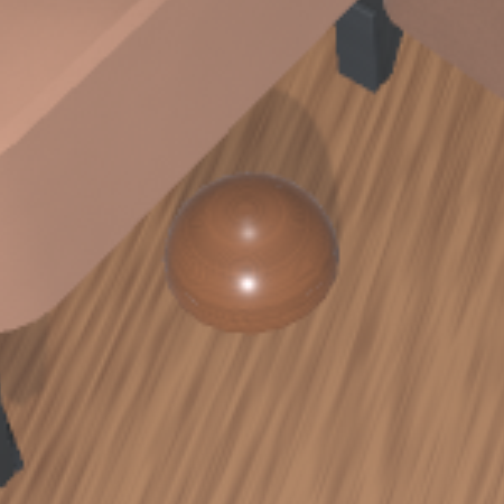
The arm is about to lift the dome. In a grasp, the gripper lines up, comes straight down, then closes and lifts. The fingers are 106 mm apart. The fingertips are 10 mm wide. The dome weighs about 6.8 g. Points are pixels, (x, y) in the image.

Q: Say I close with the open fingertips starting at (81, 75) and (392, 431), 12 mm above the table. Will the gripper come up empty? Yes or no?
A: Yes
